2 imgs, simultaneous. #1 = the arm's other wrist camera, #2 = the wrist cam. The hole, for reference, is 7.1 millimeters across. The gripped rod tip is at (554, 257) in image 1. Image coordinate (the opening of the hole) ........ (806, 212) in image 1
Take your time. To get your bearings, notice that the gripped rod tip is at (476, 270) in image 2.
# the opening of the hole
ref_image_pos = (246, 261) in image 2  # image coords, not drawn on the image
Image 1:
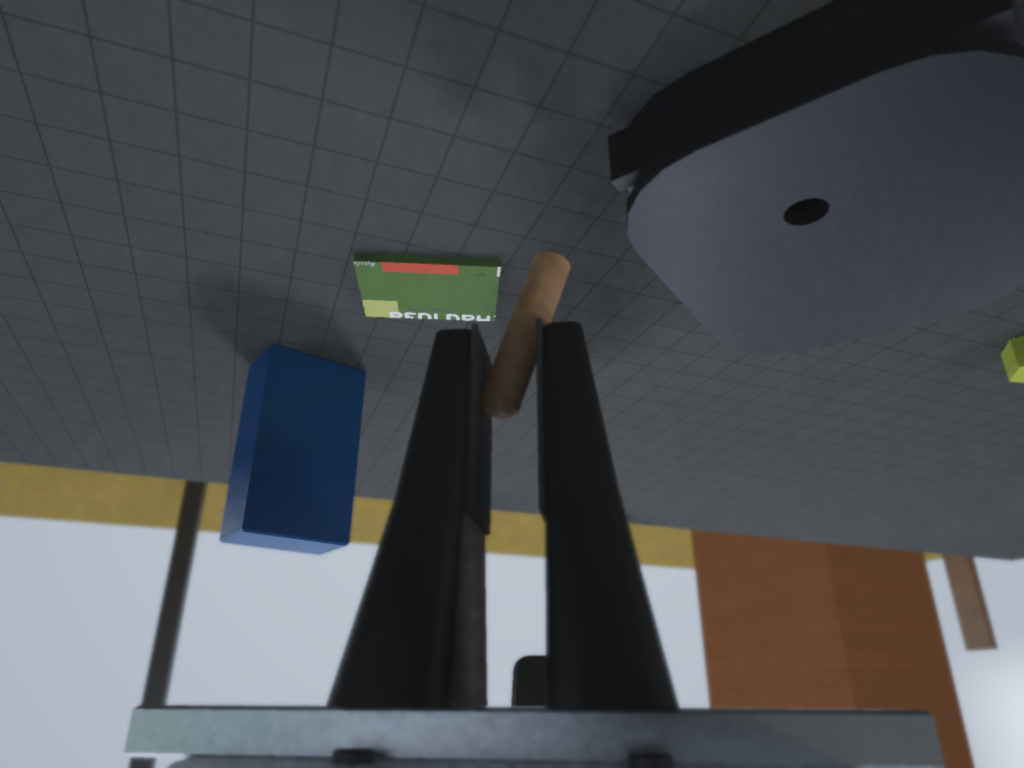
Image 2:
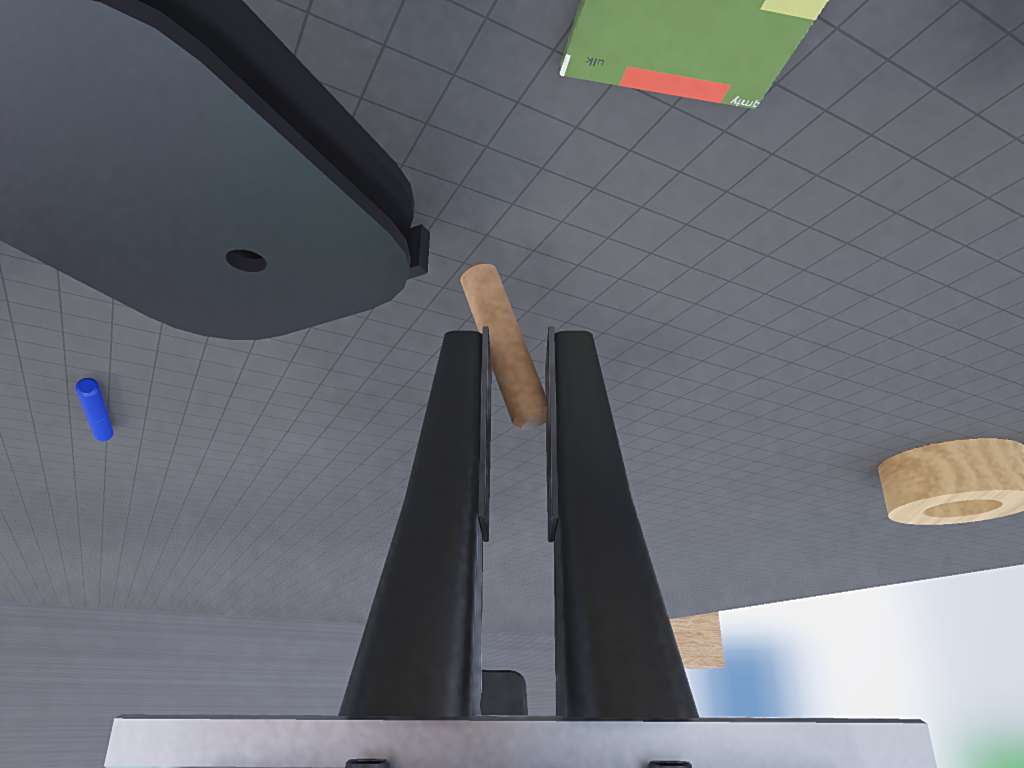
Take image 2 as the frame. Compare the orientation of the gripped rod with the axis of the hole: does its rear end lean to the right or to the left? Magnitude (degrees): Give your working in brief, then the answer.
Leading end at (476, 270)
30 mm back along its center line: (534, 422)
If it were straight, that would be at (472, 431)
The difference has a component of 58.8 px to the right
At about 6.22 px/mm, that's 58.8 / 6.22 = 9.5 mm
Its rear end leans asin(9.5 / 30) = 18° that way, so its leading end points to the left
=> Right, 18 degrees

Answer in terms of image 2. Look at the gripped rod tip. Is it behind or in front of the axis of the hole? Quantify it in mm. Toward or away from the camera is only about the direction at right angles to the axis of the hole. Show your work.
Image 2: leading end at (476, 270), hole at (246, 261)
Image 1: leading end at (554, 257), hole at (806, 212)
Let g be the gap along the axis, d the offset away from image 2's camera, and s the offset to the right in image 2
s ≈ 39.6 mm
In image 2 it looks -7.4 mm out along the axis: 0.85 g + 0.53 d - 0.09 s = -7.4
In image 1 it looks -4.0 mm out along the axis: 0.82 g - 0.47 d - 0.33 s = -4.0
Solving: g = 3.6 mm, d = -13.0 mm
=> In front, 13.0 mm

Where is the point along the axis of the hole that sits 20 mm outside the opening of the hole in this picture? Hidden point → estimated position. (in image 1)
(829, 318)

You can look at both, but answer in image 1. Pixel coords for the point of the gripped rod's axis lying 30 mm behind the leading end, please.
(496, 412)

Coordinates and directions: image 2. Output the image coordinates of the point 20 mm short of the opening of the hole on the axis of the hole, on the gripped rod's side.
(227, 360)

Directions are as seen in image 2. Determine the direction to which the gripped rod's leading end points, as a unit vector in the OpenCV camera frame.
[-0.32, -0.86, 0.39]

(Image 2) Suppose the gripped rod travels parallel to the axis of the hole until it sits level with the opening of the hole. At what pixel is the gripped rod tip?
(477, 253)

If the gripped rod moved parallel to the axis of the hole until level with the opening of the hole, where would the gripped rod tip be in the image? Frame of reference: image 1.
(553, 240)
